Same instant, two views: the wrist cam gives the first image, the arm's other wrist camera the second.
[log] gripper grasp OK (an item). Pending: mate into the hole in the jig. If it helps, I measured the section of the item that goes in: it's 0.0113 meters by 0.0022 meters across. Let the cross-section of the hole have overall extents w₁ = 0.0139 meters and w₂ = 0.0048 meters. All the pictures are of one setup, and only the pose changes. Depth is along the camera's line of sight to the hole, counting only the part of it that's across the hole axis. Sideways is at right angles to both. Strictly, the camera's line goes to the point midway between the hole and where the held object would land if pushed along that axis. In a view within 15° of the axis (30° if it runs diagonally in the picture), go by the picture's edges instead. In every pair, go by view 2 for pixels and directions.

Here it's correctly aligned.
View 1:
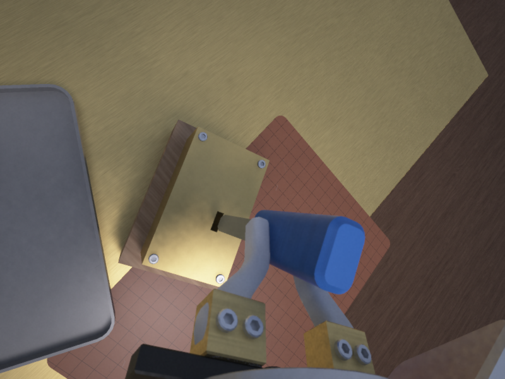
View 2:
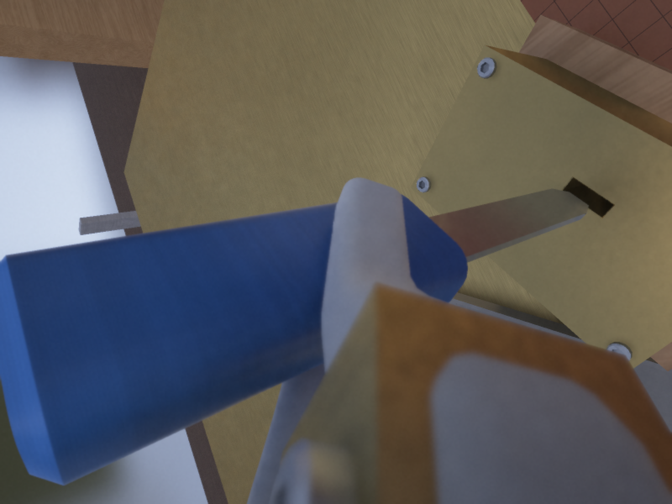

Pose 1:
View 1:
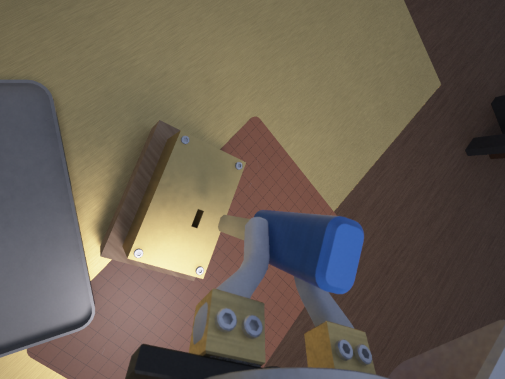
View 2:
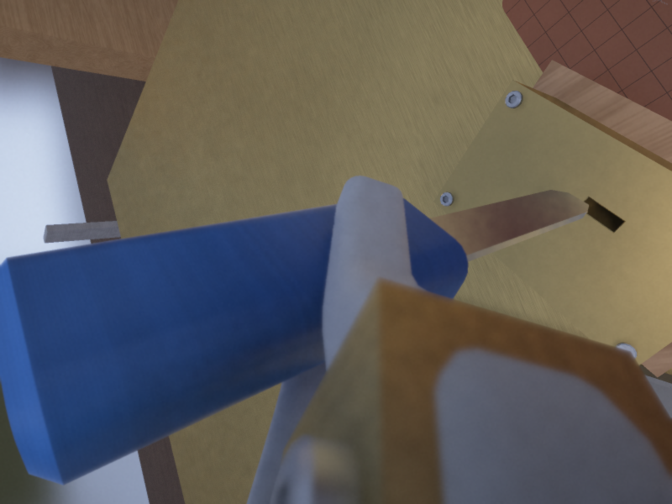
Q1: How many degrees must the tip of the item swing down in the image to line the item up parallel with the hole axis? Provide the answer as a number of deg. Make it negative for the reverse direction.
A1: 5
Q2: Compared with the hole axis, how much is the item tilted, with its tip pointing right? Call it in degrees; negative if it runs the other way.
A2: 4
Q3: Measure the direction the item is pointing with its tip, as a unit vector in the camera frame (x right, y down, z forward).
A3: [0.77, -0.20, 0.61]

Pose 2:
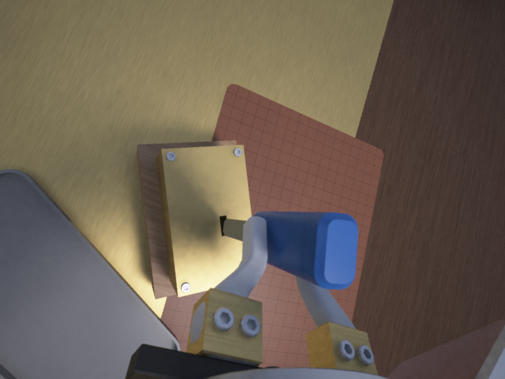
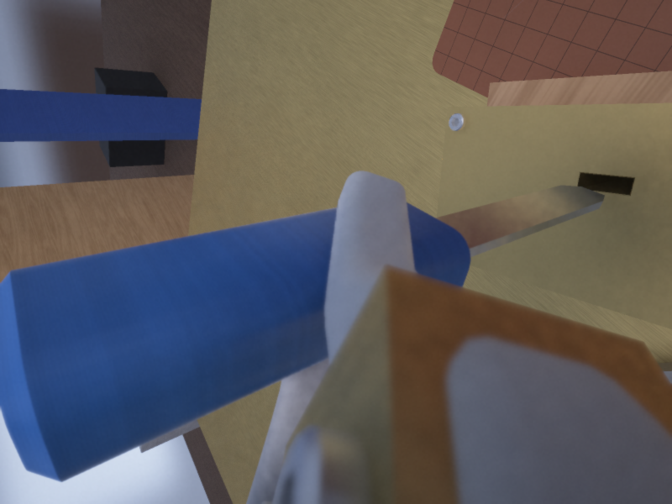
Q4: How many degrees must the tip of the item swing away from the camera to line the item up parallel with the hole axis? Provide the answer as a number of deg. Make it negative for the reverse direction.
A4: 2
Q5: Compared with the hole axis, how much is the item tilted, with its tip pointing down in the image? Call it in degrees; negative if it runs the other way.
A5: -2
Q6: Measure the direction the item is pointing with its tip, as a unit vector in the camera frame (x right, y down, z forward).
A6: [0.79, -0.22, 0.58]

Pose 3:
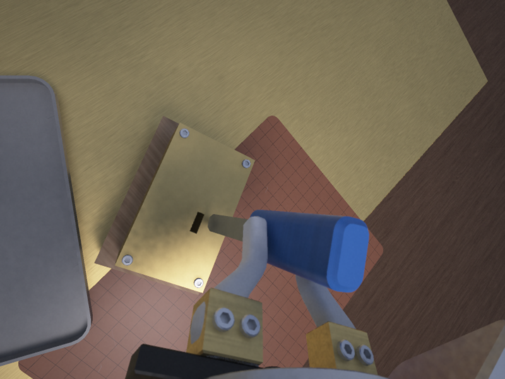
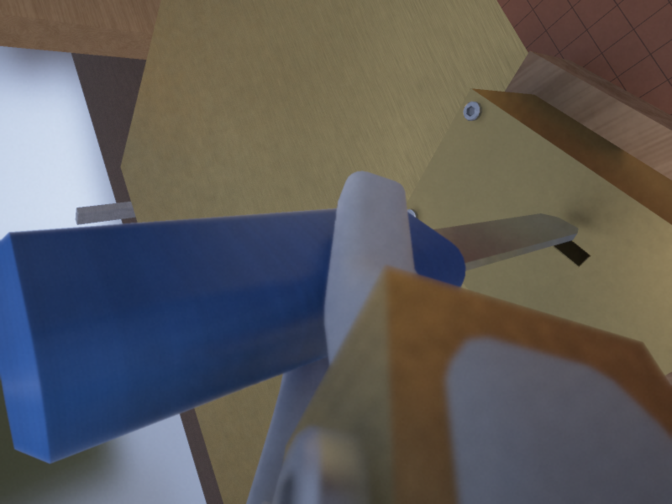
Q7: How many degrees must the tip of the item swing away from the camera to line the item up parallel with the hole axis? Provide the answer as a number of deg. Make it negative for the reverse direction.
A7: -3
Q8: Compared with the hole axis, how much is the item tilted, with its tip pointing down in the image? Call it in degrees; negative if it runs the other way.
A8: 3
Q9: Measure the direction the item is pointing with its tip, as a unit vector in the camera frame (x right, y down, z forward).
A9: [0.75, -0.13, 0.65]

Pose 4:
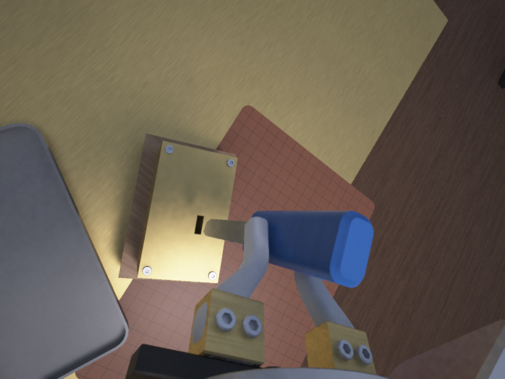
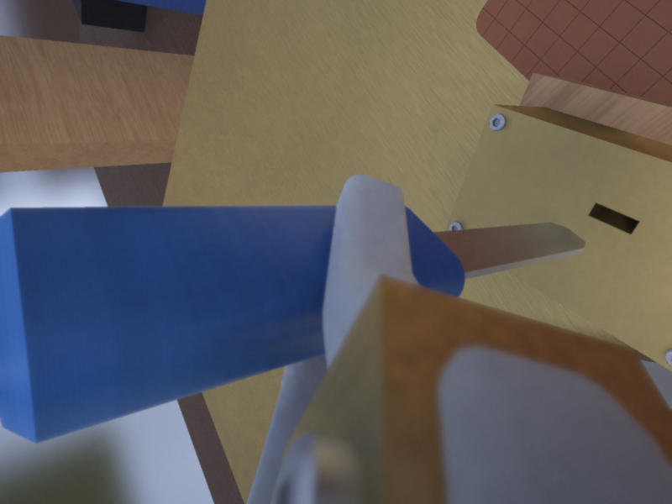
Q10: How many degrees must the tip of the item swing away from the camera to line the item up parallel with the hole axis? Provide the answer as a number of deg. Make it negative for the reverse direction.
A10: -3
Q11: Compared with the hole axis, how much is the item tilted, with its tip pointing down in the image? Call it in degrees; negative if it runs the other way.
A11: 6
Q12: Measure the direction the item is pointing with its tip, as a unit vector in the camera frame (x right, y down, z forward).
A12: [0.77, -0.08, 0.63]

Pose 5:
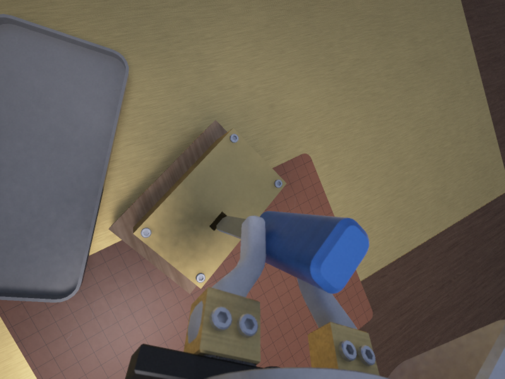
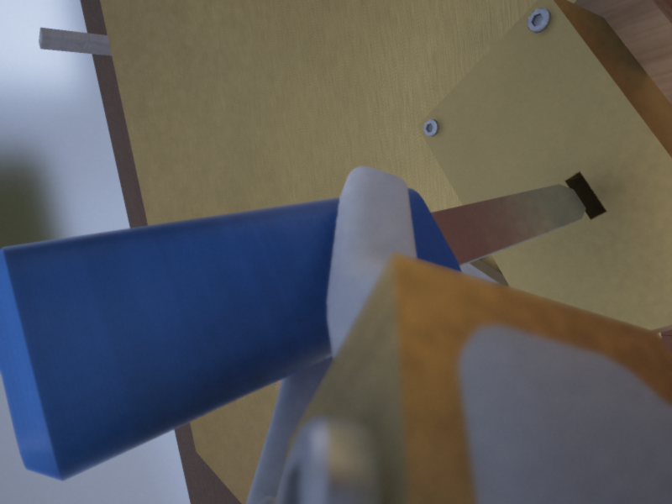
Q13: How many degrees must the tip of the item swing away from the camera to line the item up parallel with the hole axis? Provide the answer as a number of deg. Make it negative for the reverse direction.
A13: 0
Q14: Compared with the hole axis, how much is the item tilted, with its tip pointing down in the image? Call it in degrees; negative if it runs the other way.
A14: 0
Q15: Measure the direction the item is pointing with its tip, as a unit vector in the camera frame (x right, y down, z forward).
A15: [0.77, -0.20, 0.61]
